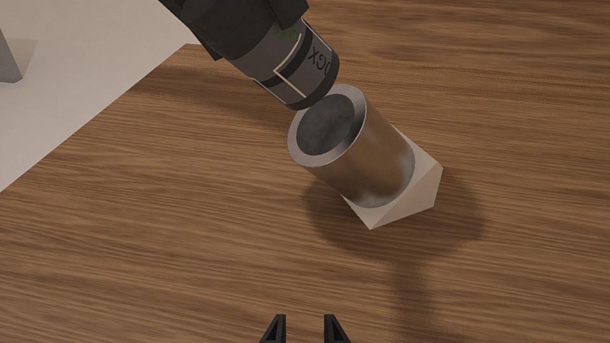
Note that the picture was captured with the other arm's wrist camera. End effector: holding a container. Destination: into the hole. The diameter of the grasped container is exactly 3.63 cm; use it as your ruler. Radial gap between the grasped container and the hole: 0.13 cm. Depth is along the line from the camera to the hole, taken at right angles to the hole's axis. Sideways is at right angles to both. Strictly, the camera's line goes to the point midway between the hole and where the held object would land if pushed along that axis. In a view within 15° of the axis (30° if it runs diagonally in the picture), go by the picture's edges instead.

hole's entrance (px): (324, 123)
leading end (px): (312, 81)
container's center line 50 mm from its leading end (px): (239, 15)
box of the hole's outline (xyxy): [296, 93, 354, 155]
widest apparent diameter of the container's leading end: 65 px
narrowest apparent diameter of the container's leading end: 36 px
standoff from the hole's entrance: 24.4 mm
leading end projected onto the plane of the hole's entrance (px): (338, 106)
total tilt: 2°
